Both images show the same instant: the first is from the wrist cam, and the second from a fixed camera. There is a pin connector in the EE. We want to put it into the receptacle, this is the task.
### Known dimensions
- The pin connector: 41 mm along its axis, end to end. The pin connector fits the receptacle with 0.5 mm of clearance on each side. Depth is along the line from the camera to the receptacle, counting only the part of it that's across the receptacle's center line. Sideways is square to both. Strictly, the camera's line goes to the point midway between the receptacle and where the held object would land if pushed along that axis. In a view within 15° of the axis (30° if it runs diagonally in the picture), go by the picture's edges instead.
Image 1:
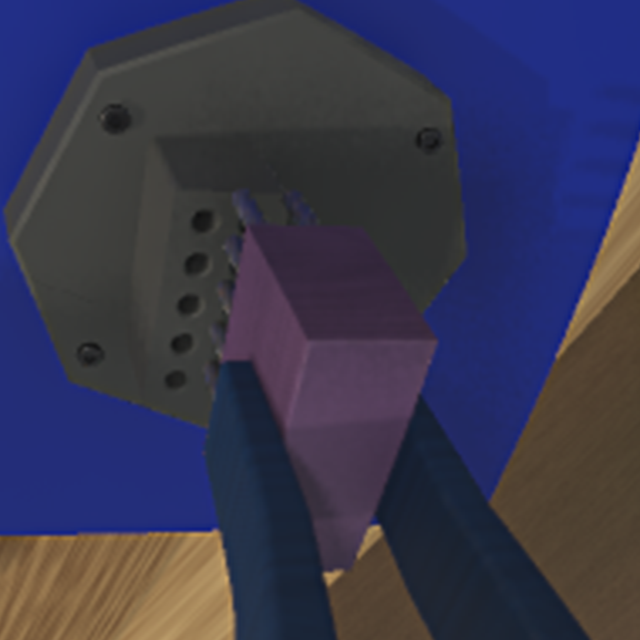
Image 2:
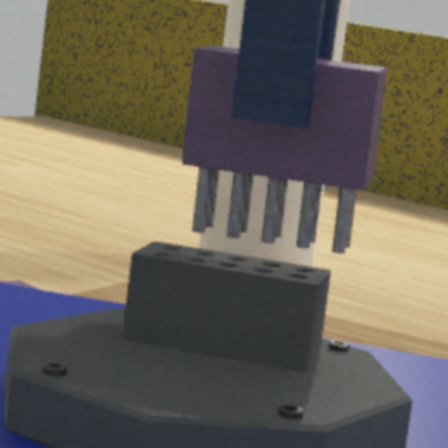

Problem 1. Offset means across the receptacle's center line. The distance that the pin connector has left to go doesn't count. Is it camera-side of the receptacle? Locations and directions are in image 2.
Yes.
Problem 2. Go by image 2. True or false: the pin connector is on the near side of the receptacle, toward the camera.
True
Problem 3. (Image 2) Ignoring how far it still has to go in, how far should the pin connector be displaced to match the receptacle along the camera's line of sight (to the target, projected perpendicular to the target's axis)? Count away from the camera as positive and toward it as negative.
+4.5 mm
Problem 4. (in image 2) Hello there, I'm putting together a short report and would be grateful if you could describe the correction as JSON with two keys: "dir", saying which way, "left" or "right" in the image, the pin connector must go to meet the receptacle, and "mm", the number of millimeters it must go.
{"dir": "left", "mm": 7.9}
